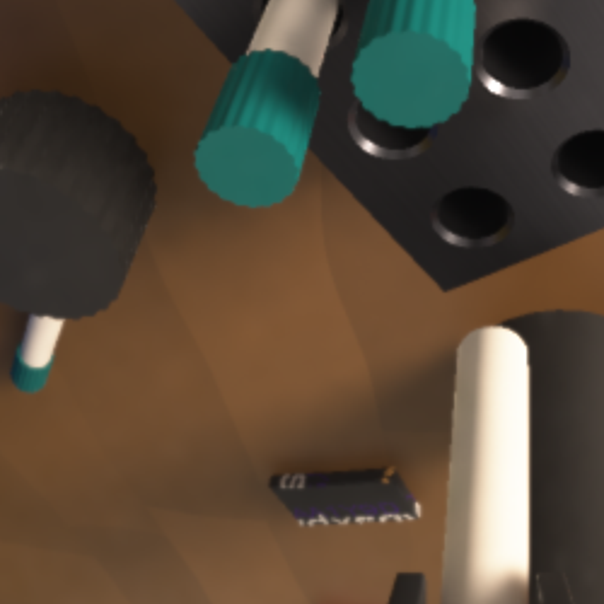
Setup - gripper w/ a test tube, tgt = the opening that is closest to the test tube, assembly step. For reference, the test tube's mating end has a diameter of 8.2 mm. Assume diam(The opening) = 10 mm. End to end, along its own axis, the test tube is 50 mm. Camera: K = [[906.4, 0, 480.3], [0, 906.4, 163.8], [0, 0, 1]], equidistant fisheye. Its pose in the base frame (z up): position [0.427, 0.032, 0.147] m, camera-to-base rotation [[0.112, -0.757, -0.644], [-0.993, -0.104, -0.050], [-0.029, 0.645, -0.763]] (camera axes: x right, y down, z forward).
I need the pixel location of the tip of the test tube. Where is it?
(492, 348)
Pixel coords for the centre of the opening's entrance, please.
(472, 218)
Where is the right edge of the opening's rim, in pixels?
(508, 219)
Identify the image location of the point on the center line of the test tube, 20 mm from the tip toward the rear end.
(488, 486)
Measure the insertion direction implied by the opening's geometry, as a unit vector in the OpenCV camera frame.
[0.03, -0.65, 0.76]
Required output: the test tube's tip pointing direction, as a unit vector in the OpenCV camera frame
[0.03, -0.58, 0.82]
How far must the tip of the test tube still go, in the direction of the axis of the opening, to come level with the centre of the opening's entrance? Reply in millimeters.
24.5 mm
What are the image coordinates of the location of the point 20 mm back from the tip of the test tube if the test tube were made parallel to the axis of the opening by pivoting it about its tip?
(488, 495)
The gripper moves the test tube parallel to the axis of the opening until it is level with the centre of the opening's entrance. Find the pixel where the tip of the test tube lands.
(496, 208)
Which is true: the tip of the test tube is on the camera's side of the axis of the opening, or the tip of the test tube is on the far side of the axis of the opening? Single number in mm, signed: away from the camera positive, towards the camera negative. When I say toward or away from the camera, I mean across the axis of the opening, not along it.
-2.1
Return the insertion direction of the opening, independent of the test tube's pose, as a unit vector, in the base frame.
[0.00, 0.00, -1.00]
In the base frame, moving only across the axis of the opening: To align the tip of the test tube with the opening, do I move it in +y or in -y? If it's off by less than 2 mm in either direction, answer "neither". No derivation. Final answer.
+y
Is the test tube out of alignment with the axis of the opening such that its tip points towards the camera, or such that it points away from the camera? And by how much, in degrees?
5.0 deg away
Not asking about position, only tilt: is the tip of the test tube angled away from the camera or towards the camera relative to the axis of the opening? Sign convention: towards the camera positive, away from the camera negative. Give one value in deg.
-5.0
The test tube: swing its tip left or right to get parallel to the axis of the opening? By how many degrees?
0.3 deg left
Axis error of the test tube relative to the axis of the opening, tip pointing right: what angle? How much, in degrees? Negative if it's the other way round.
0.3
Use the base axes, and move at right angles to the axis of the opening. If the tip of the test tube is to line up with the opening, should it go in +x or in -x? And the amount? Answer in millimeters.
2.3 mm -x
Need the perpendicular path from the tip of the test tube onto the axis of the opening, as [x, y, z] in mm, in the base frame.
[-2.3, 3.0, 0.0]
